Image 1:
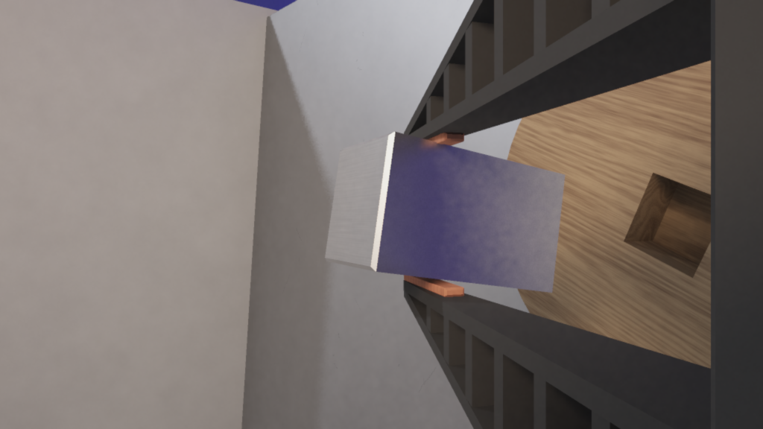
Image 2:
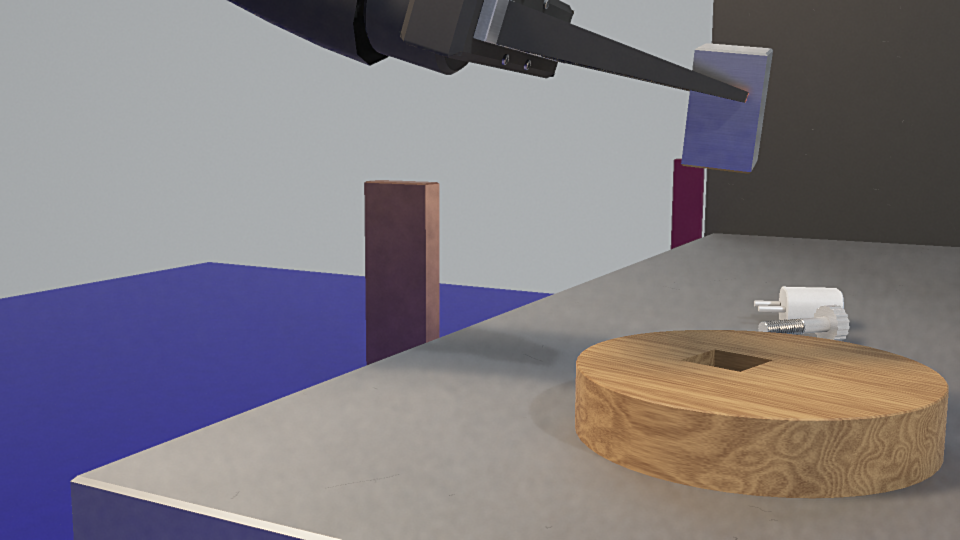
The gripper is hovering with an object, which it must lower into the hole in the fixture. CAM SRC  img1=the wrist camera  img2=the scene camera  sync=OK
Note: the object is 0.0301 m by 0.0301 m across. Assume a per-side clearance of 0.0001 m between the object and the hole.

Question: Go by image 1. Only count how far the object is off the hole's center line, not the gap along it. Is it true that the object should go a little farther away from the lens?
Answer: Yes

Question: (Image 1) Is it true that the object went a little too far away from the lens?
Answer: No

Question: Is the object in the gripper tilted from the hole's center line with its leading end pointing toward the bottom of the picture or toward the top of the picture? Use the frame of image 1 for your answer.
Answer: Down

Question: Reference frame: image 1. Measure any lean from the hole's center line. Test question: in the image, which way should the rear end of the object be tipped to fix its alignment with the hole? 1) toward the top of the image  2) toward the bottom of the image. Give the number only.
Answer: 2

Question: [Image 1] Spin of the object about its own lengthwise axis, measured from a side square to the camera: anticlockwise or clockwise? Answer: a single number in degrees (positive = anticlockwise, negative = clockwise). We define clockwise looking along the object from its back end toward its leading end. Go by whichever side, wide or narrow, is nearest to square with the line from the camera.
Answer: 6

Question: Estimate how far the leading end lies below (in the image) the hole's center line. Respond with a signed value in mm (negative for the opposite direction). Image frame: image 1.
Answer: 3

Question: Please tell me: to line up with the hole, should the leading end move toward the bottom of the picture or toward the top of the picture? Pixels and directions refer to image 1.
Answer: Up

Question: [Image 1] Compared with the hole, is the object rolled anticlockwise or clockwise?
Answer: Anticlockwise

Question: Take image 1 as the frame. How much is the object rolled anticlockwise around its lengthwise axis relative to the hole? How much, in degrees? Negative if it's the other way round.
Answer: 24

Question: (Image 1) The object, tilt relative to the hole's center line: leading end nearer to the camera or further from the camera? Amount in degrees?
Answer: 6° nearer
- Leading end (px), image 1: (521, 232)
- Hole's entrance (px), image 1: (672, 223)
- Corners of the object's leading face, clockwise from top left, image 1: (494, 185), (564, 179), (552, 288), (483, 277)
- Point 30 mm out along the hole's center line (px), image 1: (624, 222)
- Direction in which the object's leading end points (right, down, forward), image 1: [0.89, 0.15, 0.43]
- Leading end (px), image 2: (719, 164)
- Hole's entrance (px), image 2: (727, 360)
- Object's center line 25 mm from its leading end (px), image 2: (727, 108)
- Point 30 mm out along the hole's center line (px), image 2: (729, 295)
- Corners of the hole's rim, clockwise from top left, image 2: (680, 360), (714, 349), (773, 360), (740, 371)
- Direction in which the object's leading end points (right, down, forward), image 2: [-0.05, 0.95, 0.31]
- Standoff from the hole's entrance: 89 mm
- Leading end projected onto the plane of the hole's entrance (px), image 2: (711, 357)
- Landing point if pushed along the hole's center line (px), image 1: (691, 232)
